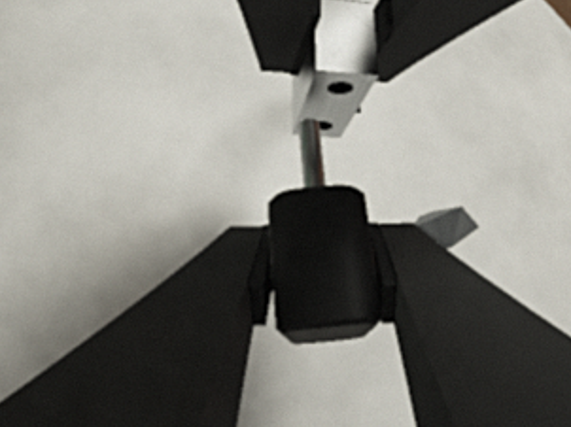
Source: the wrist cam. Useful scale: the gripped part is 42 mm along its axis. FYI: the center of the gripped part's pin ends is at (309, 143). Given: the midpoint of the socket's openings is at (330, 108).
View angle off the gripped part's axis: 62 degrees
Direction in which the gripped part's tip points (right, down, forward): [-0.10, -0.89, 0.44]
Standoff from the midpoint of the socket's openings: 8.2 mm
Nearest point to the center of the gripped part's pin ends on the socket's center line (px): (331, 141)
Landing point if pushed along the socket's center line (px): (309, 110)
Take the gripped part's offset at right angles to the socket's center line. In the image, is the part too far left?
Yes
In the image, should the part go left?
No
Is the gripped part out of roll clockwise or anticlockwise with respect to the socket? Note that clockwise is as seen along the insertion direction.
Anticlockwise
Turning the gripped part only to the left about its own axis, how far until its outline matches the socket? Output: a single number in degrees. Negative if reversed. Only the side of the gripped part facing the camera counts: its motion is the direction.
-12
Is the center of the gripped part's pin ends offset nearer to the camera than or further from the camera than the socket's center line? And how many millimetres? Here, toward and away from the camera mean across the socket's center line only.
0.9 mm further
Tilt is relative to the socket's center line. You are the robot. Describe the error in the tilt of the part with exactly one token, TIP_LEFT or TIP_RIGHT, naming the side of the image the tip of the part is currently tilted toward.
TIP_LEFT
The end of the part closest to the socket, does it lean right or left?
It leans left.
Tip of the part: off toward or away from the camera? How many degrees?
Away, 5°
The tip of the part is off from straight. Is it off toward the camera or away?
away
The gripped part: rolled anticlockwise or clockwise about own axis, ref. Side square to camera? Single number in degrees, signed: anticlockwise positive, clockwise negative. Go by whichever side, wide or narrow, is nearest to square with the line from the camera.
-1
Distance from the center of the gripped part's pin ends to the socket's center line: 4.8 mm
